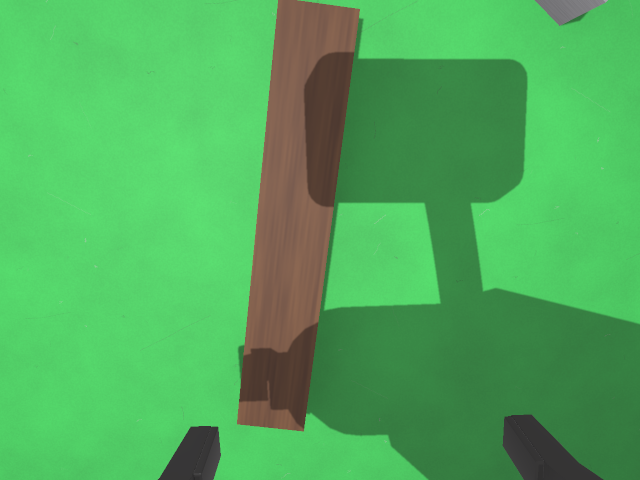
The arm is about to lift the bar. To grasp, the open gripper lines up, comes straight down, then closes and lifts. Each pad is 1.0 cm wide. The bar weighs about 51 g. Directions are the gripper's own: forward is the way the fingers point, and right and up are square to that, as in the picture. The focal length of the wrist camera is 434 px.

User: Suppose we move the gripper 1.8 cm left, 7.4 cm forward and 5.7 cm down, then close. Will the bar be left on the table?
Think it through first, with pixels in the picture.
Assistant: Open fingertips: [224, 445] and [394, 439]
Their height above the table: 0.4 cm
Way in: clear.
Between the pads: nothing. They close 1.0 cm to the side of it.
Answer: Yes
